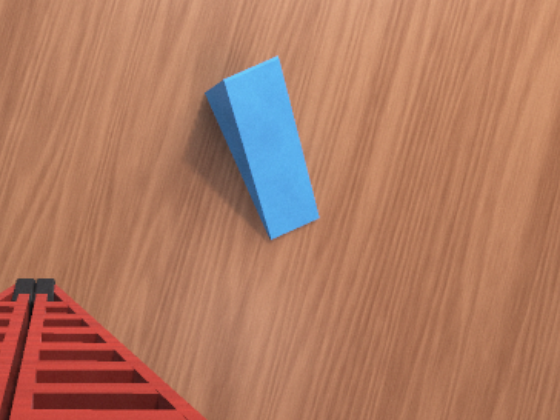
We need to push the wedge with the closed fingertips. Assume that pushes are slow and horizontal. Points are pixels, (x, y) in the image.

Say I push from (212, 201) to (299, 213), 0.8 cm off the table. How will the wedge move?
It slides, and turns counterclockwise by about 20° (seen from above).
